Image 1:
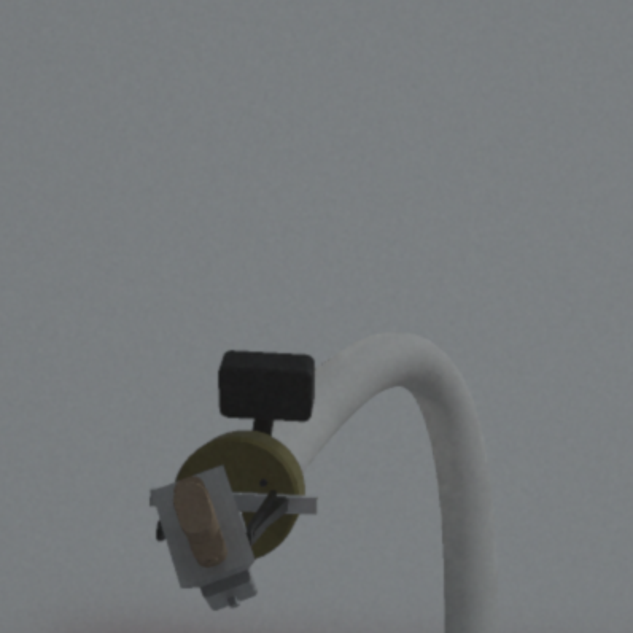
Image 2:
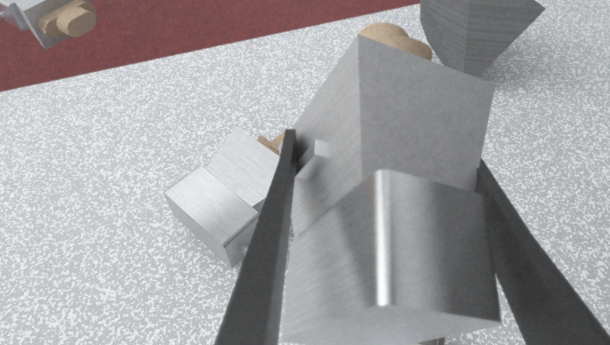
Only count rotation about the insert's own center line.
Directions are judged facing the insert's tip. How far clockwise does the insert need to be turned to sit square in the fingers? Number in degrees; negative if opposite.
24

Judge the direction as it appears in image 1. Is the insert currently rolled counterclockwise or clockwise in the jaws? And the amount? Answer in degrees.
24° counterclockwise

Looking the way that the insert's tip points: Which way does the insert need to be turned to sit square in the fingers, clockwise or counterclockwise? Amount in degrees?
24° counterclockwise

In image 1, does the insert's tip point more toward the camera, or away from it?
Toward
